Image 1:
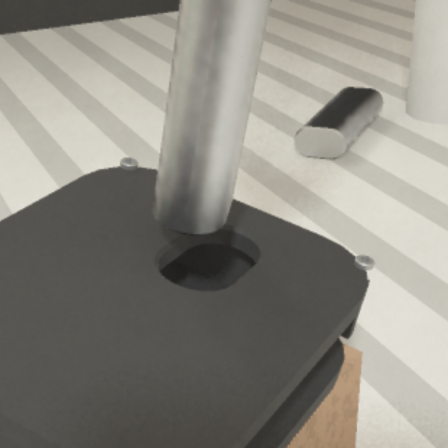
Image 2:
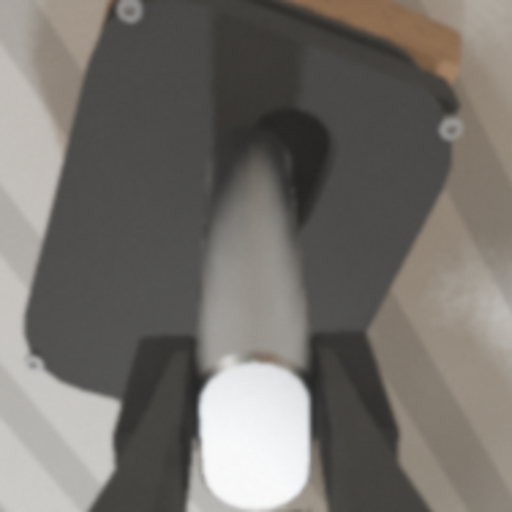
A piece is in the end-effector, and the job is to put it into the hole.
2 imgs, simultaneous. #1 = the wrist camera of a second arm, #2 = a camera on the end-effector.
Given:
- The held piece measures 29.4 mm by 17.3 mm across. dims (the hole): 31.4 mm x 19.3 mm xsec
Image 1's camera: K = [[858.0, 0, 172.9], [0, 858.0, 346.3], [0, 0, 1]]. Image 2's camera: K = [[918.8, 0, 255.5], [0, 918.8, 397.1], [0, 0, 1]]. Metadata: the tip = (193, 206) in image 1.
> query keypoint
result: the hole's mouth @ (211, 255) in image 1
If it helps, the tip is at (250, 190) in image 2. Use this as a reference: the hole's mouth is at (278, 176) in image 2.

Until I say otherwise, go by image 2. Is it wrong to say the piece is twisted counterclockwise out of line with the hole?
No

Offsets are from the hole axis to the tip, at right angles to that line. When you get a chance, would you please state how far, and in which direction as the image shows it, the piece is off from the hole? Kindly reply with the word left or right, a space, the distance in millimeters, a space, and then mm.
left 6 mm

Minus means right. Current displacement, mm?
6 mm
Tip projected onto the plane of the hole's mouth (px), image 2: (249, 169)
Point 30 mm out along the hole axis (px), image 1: (232, 141)
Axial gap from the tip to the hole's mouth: 11 mm
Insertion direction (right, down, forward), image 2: [-0.01, -0.62, 0.79]
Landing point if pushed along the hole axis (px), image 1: (186, 245)
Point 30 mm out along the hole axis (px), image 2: (283, 241)
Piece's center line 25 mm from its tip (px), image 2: (251, 246)
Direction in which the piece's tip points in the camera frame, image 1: [-0.13, 0.78, 0.61]

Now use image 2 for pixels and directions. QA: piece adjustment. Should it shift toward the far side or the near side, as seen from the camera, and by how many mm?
Far side, 2 mm

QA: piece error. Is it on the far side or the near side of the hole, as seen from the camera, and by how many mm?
Near side, 2 mm

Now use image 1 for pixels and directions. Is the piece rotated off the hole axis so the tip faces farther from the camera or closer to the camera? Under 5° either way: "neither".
neither
